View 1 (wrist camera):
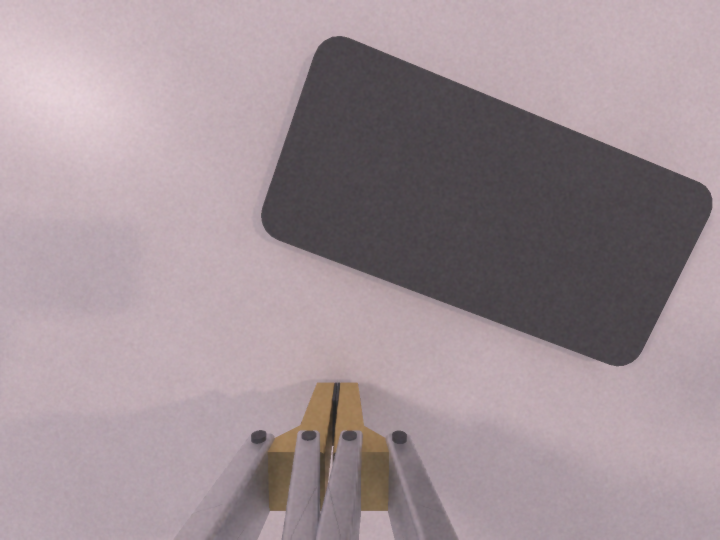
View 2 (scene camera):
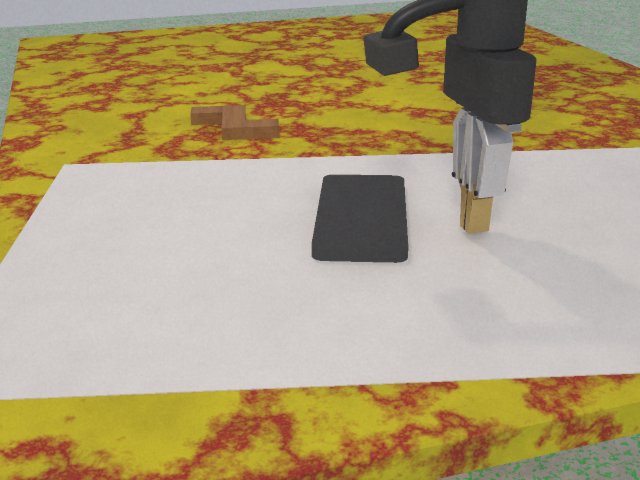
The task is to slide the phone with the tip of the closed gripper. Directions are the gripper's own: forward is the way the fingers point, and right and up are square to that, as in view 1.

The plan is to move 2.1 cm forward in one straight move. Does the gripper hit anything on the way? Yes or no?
Yes
